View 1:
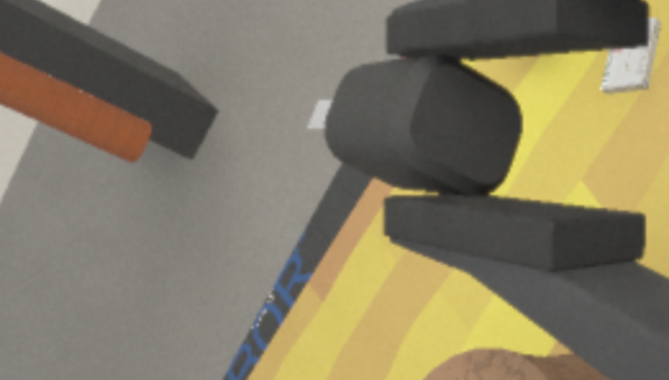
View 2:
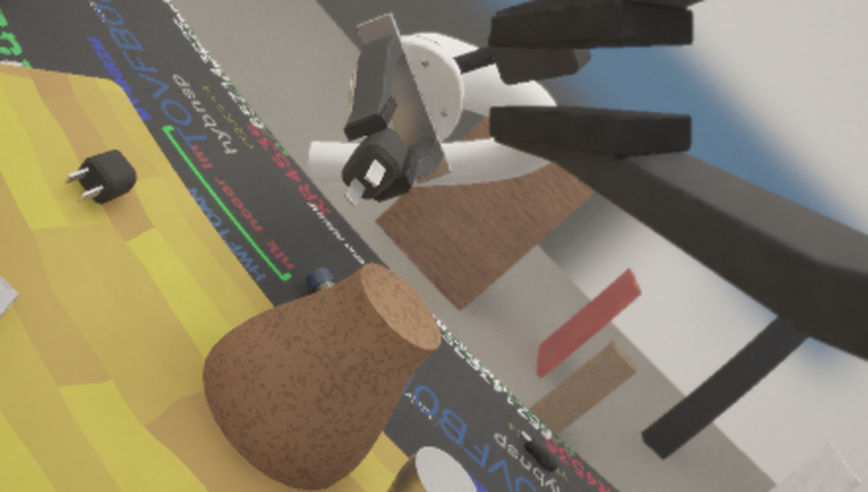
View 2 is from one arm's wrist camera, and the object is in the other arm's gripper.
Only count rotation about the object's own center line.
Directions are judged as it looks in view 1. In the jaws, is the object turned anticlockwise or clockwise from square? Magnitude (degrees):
clockwise, 24°
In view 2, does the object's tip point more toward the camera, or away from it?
toward
